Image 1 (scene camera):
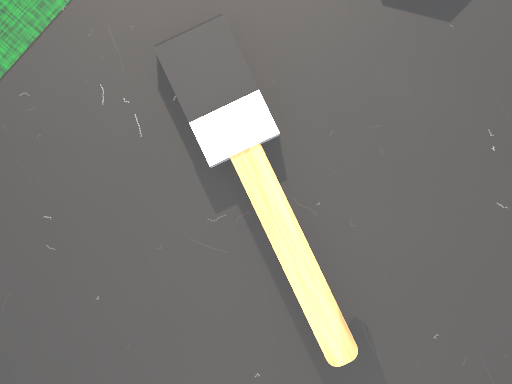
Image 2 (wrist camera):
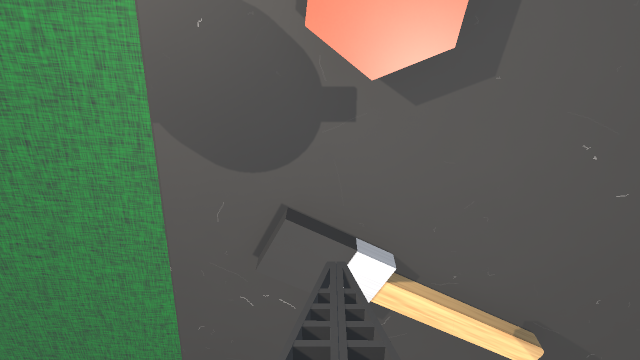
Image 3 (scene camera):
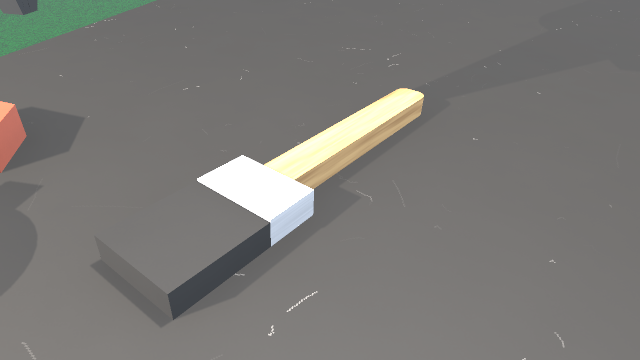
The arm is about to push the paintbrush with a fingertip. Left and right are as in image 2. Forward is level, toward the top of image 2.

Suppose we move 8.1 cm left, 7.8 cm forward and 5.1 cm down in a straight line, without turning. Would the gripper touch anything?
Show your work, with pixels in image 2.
Path of the gripper's tip: (335, 269) to (124, 19)
Height above the table: 7.9 cm to 2.8 cm
Nothing is in the way.
Answer: No.
